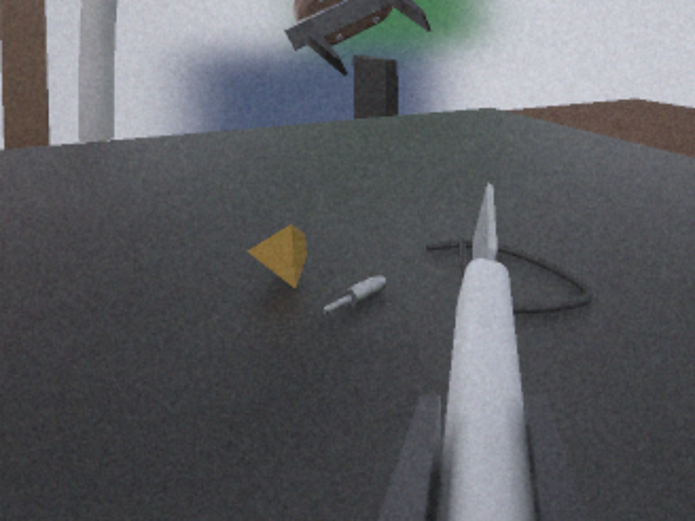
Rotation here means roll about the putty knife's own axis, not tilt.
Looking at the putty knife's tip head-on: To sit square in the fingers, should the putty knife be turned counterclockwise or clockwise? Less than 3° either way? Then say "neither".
clockwise
